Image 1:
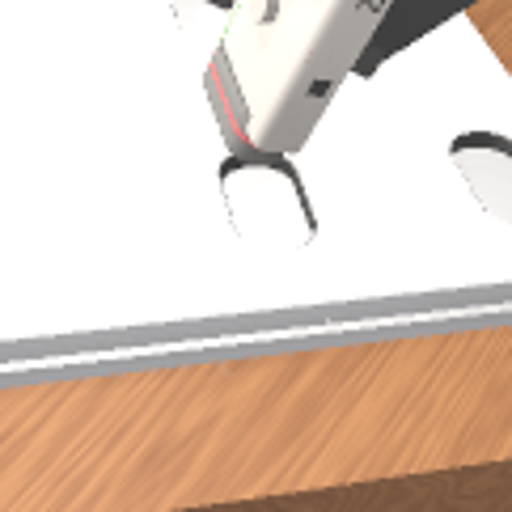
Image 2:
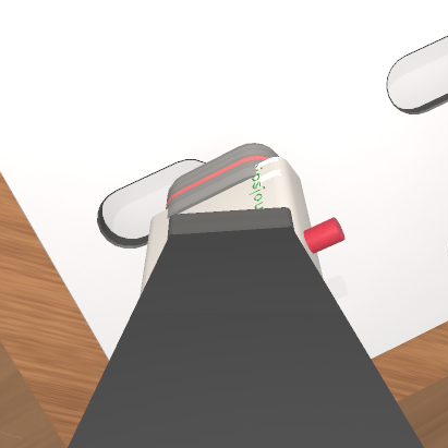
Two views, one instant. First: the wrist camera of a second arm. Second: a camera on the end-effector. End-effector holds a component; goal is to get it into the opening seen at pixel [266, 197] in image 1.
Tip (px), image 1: [240, 117]
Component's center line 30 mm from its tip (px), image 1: [301, 3]
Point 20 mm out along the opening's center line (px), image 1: [271, 112]
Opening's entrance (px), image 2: [160, 204]
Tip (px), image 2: [223, 177]
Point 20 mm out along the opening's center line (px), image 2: [151, 247]
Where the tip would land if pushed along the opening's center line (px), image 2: [222, 166]
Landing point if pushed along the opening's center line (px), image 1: [239, 145]
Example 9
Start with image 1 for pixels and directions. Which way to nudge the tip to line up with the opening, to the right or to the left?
Right
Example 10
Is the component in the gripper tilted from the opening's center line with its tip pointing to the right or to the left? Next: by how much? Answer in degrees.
Left, 21°
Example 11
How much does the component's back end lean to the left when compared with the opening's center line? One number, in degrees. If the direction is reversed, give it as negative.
-21
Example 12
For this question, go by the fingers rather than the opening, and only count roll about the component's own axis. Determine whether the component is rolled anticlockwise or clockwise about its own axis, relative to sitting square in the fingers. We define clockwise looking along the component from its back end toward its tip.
Anticlockwise
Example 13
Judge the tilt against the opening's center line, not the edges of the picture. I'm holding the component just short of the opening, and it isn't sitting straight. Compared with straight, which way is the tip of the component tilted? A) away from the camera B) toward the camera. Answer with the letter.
A
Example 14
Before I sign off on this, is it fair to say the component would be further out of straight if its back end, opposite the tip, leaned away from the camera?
No
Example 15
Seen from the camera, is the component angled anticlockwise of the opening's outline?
Yes
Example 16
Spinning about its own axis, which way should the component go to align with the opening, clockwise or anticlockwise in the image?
It should go clockwise.
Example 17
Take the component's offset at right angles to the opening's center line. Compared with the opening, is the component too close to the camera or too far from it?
Too far
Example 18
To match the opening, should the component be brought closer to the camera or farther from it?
Closer
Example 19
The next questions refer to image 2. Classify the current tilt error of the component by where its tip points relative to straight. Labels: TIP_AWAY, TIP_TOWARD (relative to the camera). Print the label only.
TIP_TOWARD
